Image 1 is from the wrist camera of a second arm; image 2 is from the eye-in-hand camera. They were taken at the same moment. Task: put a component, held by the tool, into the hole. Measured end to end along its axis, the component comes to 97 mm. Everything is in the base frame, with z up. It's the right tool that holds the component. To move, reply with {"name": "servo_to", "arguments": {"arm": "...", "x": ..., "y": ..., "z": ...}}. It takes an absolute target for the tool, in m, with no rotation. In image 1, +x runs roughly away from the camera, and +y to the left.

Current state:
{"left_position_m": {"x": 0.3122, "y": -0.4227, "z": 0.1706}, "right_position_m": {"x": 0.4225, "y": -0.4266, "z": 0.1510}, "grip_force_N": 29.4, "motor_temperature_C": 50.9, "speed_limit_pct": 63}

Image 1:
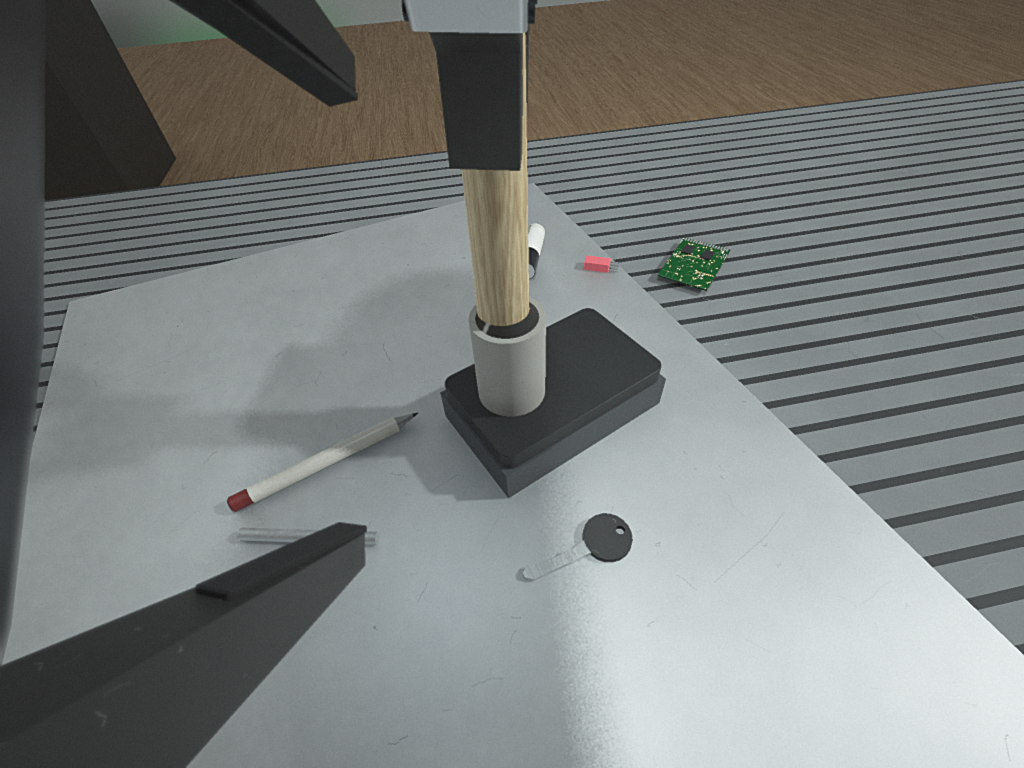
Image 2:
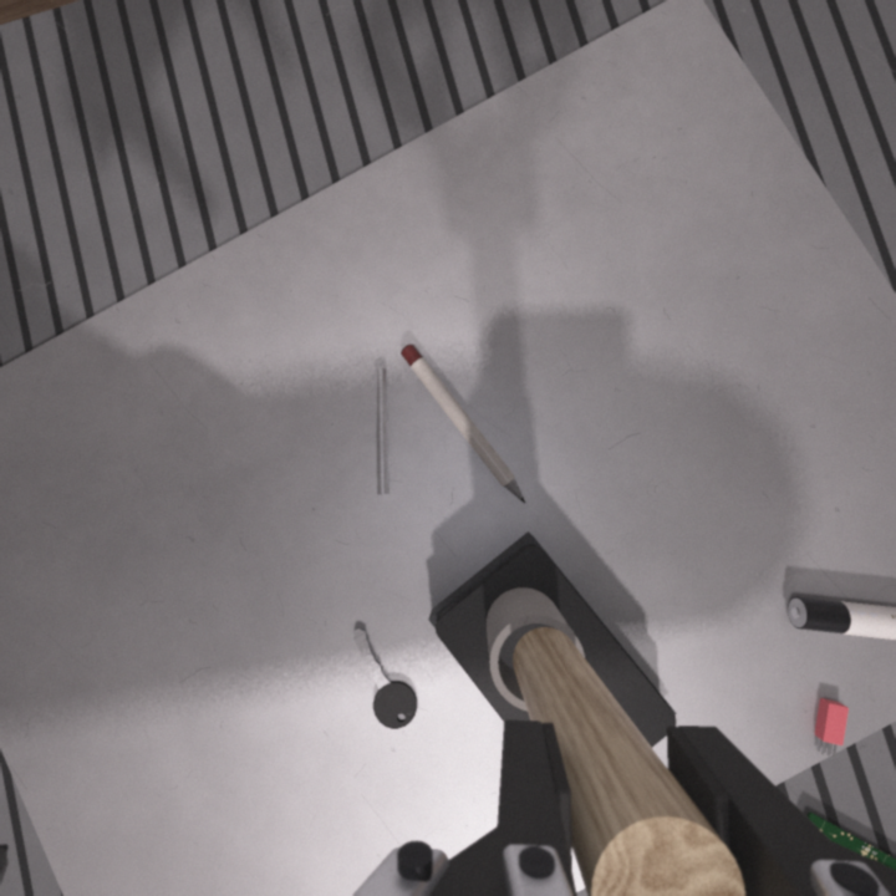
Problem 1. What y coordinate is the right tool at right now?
-0.4266 m
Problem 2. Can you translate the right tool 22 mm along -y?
{"name": "servo_to", "arguments": {"arm": "right", "x": 0.4225, "y": -0.4486, "z": 0.1510}}
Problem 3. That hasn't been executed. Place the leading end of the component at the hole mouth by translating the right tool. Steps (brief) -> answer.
Now at {"x": 0.4225, "y": -0.4266, "z": 0.1510}
Move by {"x": -0.0024, "y": -0.0019, "z": -0.0022}
x: 0.4225 - 0.0024 = 0.4201
y: -0.4266 - 0.0019 = -0.4285
z: 0.1510 - 0.0022 = 0.1488
So: {"name": "servo_to", "arguments": {"arm": "right", "x": 0.4201, "y": -0.4285, "z": 0.1488}}
